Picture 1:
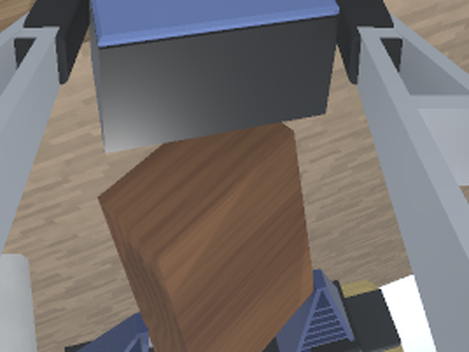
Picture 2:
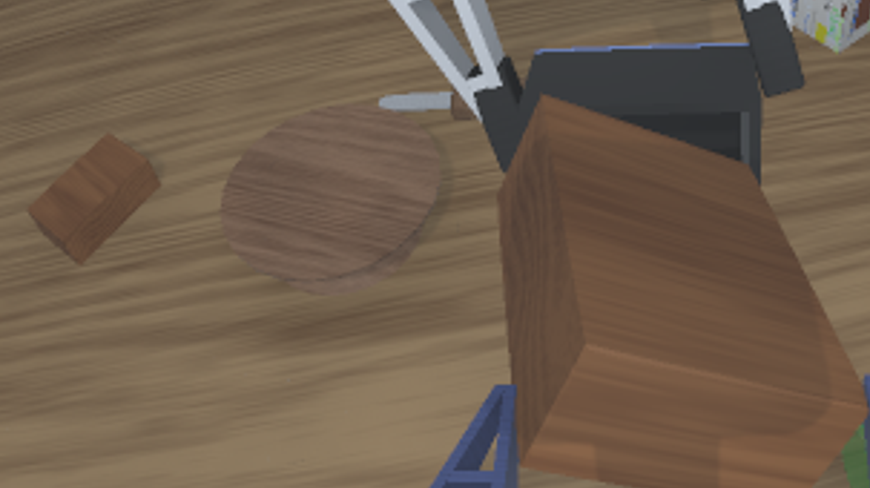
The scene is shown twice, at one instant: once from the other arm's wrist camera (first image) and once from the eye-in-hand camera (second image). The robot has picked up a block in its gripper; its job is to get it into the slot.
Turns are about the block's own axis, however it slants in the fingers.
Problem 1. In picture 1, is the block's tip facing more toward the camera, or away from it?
toward

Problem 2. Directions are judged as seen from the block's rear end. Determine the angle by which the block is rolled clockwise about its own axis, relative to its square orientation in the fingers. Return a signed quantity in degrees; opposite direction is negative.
+28.2

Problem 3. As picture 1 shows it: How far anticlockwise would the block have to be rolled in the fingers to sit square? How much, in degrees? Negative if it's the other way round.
-28.2

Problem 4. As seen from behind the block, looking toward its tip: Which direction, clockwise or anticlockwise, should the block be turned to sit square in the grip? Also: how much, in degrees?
anticlockwise, 28.2°

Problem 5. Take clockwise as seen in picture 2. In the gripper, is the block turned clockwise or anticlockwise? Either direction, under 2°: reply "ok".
clockwise
